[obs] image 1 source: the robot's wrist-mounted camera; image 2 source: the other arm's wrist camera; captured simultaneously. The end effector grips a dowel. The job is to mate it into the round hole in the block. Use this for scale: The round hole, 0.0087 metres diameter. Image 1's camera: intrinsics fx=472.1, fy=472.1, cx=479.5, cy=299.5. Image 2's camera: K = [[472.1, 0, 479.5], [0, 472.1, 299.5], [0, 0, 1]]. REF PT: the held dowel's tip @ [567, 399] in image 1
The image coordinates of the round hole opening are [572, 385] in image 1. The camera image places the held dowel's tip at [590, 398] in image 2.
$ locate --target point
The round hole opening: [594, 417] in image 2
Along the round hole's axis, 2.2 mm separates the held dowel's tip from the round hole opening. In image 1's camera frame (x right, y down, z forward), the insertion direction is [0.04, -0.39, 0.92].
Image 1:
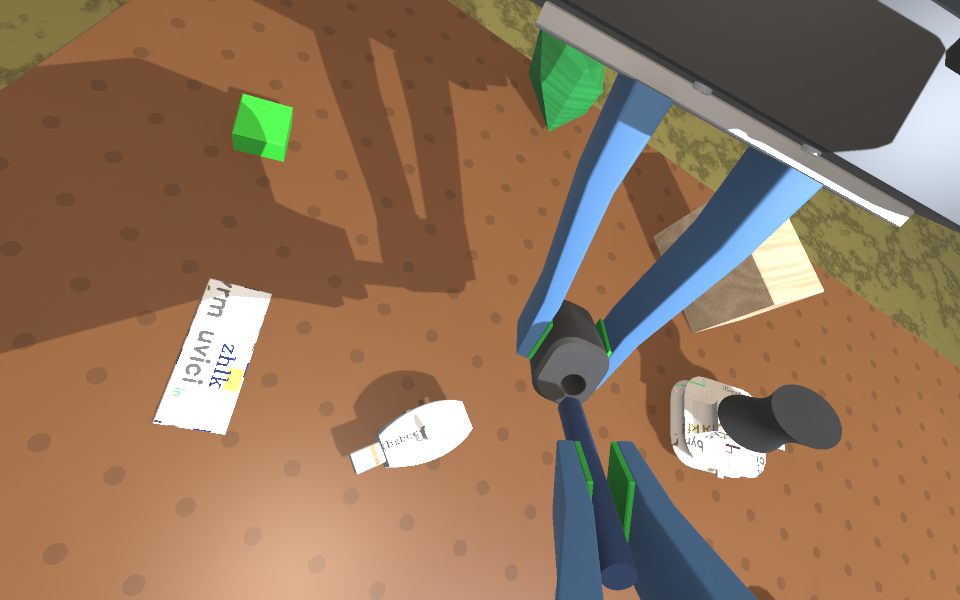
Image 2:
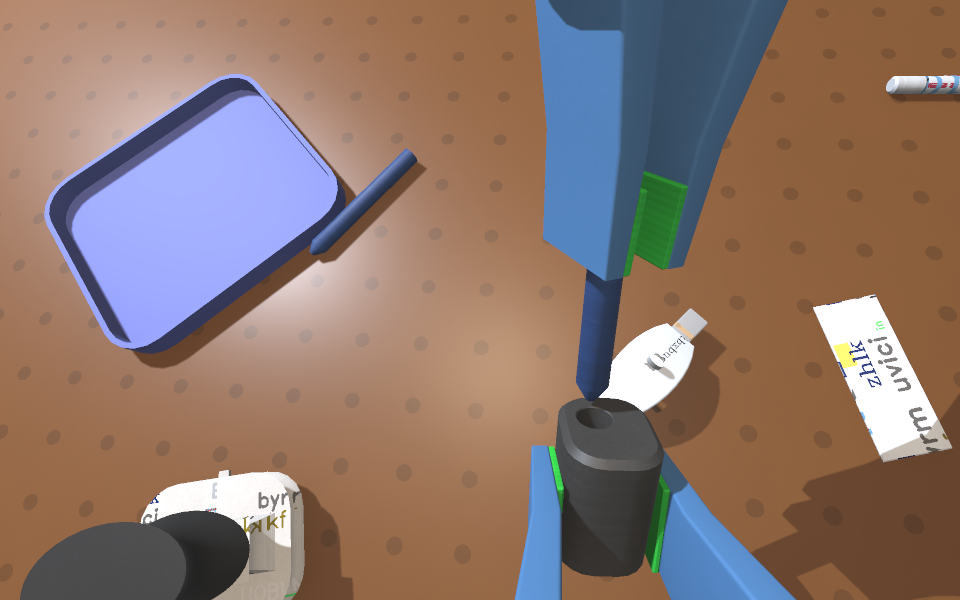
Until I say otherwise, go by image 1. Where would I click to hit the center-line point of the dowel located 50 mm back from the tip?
[600, 511]

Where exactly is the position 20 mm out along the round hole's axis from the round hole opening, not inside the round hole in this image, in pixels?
[582, 421]

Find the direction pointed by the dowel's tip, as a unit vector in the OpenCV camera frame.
[0.01, -0.36, 0.93]

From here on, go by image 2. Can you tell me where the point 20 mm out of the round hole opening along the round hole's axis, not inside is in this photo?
[603, 344]

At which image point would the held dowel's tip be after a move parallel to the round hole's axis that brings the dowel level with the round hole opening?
[589, 405]

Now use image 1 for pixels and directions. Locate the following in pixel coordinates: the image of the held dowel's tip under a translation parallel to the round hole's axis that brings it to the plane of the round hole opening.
[566, 395]

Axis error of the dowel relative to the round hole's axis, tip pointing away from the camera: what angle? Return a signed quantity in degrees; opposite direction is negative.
+1

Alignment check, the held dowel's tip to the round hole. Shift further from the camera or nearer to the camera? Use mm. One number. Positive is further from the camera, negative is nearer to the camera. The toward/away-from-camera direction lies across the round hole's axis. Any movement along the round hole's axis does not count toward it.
-4

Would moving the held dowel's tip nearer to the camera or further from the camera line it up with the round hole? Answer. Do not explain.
Nearer

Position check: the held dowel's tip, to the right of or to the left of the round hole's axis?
Left

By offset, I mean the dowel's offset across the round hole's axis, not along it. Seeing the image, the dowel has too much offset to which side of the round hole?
The left

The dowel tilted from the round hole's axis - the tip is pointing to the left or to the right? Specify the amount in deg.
Left, 2°

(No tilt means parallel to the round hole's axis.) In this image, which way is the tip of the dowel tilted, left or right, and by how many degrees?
Left, 2 degrees
